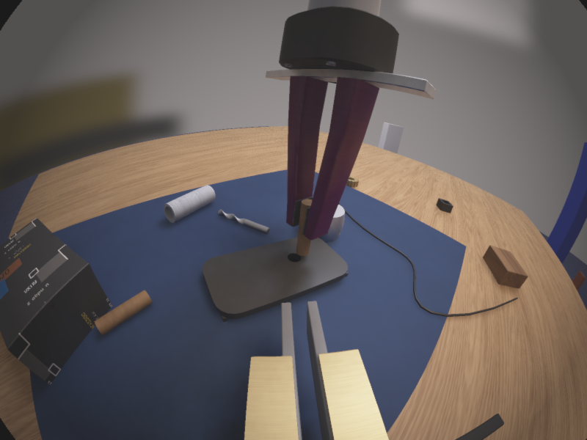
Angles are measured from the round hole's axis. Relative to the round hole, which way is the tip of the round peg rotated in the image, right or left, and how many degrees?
Right, 2 degrees
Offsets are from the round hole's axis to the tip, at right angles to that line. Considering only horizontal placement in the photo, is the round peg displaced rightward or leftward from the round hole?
It's displaced rightward.
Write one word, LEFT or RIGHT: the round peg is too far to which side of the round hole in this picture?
RIGHT
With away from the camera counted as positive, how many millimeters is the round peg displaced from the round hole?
4 mm
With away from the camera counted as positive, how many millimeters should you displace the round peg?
-4 mm
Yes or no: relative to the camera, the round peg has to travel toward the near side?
Yes
